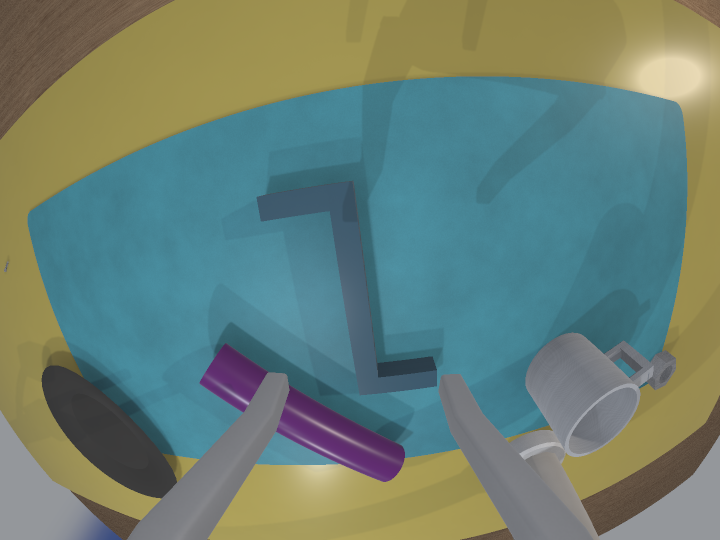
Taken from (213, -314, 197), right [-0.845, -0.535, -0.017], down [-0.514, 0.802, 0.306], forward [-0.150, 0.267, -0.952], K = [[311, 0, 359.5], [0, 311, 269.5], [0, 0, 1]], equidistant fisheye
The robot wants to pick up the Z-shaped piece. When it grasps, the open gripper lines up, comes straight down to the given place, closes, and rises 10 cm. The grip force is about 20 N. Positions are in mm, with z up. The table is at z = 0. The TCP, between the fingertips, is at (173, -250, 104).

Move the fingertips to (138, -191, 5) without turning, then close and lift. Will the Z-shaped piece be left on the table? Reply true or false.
true
